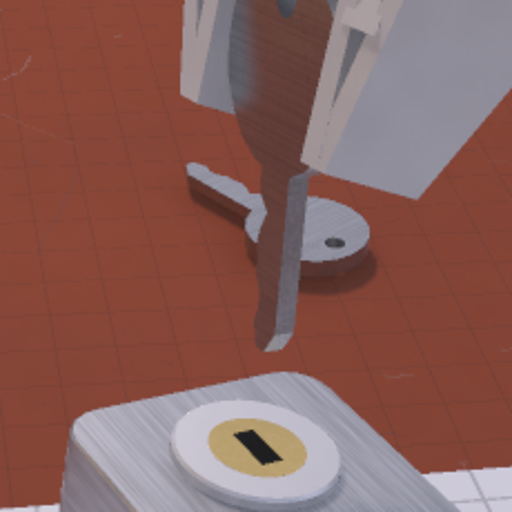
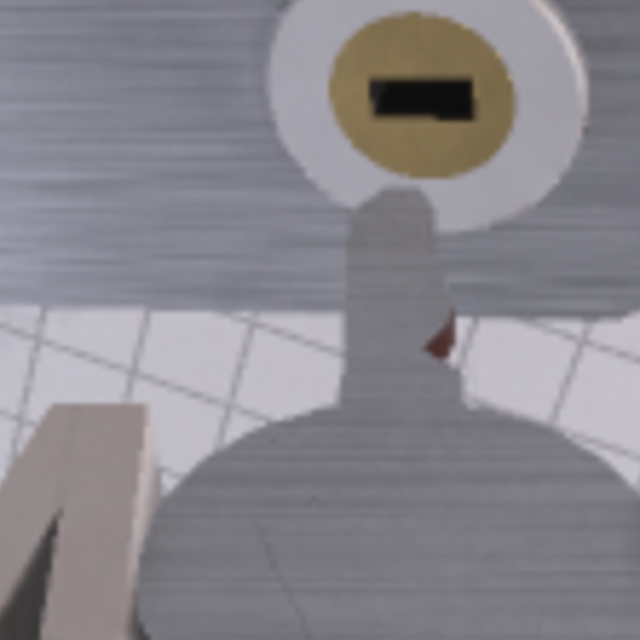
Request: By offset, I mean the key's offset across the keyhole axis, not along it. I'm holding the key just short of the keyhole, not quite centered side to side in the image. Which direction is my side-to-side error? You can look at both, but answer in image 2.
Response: Rightward.

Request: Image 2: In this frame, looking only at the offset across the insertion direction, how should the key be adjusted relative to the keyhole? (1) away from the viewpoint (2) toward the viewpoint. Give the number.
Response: 1

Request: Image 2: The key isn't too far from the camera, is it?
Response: No, it isn't.

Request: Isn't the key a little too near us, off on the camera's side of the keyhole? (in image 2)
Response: Yes

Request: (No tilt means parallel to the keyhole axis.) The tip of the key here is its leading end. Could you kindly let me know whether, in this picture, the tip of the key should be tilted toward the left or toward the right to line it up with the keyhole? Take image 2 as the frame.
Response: The tip should be tilted toward the right.

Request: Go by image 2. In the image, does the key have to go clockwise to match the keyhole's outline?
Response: No.

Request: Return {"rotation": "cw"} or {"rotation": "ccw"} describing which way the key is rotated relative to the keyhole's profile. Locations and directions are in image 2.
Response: {"rotation": "cw"}

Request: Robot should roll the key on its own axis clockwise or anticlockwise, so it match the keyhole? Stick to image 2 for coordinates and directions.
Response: anticlockwise

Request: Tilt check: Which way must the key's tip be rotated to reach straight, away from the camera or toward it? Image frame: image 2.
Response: The tip must be rotated 4° toward the camera.

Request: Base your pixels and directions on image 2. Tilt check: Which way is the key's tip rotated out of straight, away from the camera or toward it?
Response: The tip is rotated 4° away from the camera.

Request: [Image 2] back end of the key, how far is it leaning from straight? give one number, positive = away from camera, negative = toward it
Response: -4°
